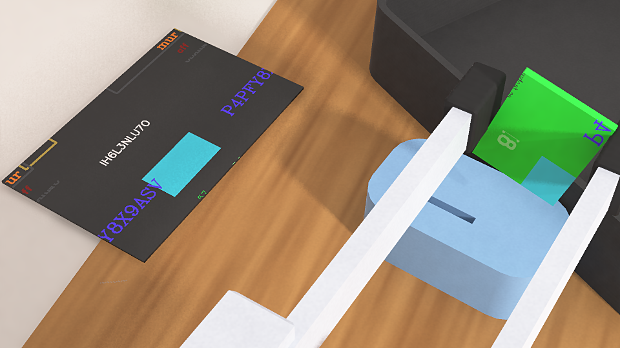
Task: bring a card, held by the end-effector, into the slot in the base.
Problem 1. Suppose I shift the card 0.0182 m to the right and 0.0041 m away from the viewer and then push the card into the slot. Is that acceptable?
No. That move goes the wrong way. Tilt the card's upper end 12.0° to the left and 2.5° away from the viewer, pivoting on its lower end. Move the card 0.0182 m to the left and 0.0041 m away from the viewer. Then push it straight in.
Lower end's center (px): [513, 177]
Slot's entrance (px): [434, 201]
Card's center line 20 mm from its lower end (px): [547, 129]
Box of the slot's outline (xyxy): [394, 179, 476, 223]
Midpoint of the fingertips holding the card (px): [557, 116]
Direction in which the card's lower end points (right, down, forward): [-0.23, 0.56, 0.80]
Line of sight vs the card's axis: 42.7°
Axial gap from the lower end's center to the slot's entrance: 0.0218 m
